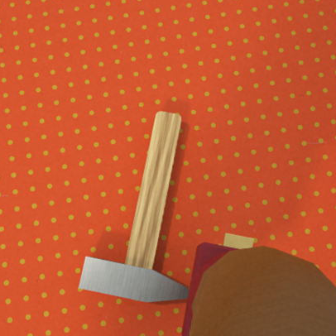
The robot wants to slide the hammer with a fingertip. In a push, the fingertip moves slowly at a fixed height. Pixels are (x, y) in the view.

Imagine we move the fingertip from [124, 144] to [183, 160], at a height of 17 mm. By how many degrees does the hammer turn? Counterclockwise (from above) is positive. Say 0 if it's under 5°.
-20
